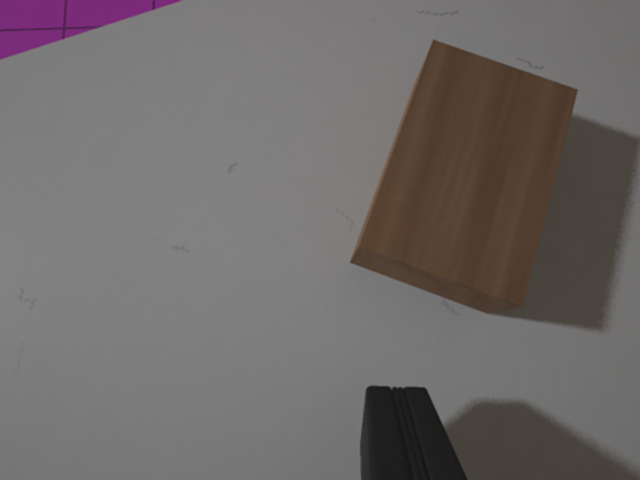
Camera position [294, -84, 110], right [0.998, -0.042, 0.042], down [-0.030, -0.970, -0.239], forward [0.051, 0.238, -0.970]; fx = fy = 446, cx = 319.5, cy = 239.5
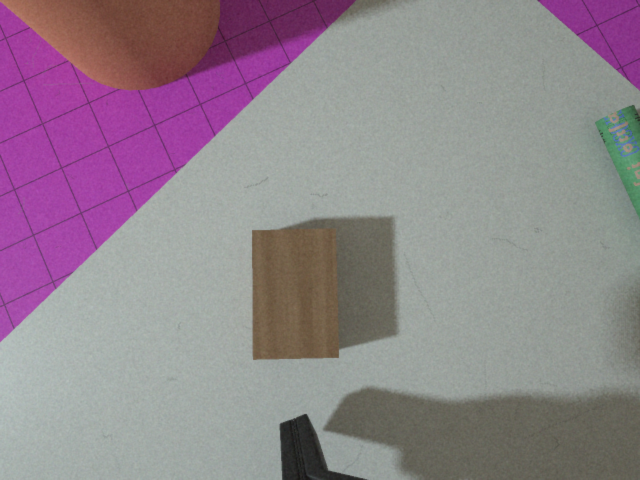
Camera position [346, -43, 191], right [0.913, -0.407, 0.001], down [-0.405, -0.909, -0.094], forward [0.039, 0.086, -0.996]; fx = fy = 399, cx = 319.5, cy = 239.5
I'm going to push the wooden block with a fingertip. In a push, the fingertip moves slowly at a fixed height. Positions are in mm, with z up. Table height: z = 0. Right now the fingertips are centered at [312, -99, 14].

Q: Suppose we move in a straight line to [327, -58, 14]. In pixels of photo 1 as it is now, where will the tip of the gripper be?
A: [442, 226]

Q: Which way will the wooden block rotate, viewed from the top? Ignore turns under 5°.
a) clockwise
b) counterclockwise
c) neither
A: c
